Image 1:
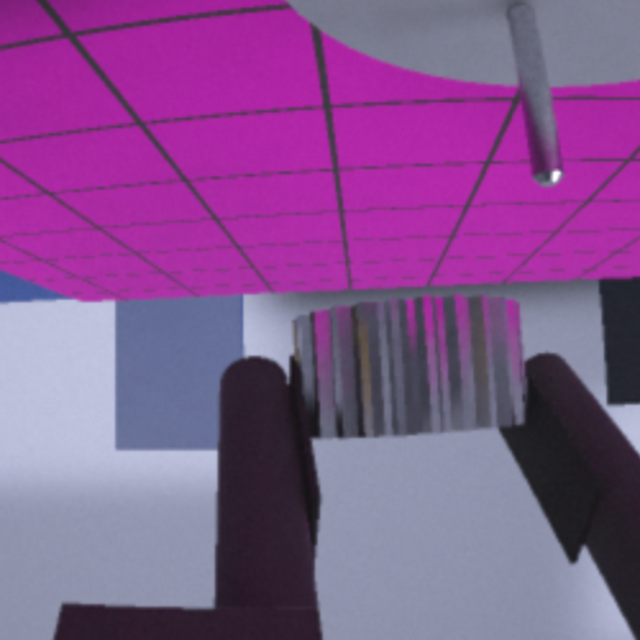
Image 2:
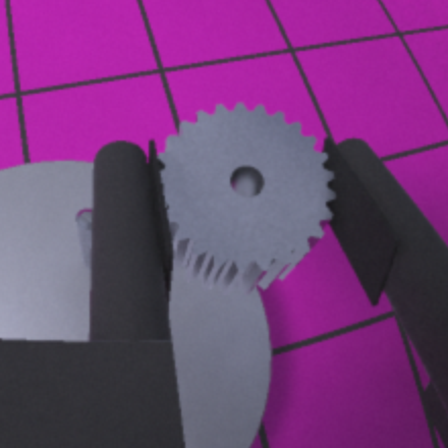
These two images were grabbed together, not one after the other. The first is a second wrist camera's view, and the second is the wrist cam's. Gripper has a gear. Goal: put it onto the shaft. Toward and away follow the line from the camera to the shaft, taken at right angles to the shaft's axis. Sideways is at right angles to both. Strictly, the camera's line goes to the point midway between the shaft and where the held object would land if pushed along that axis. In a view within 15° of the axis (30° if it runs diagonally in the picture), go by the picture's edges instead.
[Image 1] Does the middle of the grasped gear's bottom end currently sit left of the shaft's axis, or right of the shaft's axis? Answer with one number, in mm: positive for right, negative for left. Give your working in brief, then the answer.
Leading end at [405, 314], shaft at [549, 183]
Gap along the axis ≈ 20.4 mm
Pushed straight on, it lands at [395, 159]
Its miss has a component of 149.9 px left
Scale that way ≈ 6.99 px/mm
Offset = 149.9 / 6.99 = 21.4 mm
Answer: -21.4

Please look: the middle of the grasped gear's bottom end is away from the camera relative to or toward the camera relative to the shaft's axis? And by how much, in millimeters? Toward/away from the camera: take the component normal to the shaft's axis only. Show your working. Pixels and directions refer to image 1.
Image 1: leading end at [405, 314], shaft at [549, 183]
Image 2: leading end at [232, 216], shaft at [86, 217]
Let g be the gap along the axis, d the offset away from image 1's camera, and s the offset to the right in image 1
s ≈ -21.4 mm
In image 1 it looks 14.0 mm out along the axis: 0.96 g + 0.29 d + 0.03 s = 14.0
In image 2 it looks -3.1 mm out along the axis: 0.37 g + 0.9 d - 0.23 s = -3.1
Solving: g = 20.5 mm, d = -17.3 mm
Answer: Toward, 17.3 mm

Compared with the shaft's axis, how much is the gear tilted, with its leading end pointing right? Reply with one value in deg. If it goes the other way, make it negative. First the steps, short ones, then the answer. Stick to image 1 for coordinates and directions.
Leading end at [405, 314]
10 mm back along its center line: [411, 394]
If it were straight, that would be at [409, 394]
The difference has a component of 2.1 px right
At about 7.96 px/mm, that's 2.1 / 7.96 = 0.3 mm
Its rear end leans asin(0.3 / 10) = 2° that way, so its leading end points left
Answer: -2
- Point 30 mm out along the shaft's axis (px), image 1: [567, 384]
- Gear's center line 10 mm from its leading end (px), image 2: [242, 193]
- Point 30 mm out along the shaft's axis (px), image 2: [79, 150]
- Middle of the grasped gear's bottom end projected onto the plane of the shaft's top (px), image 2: [213, 252]
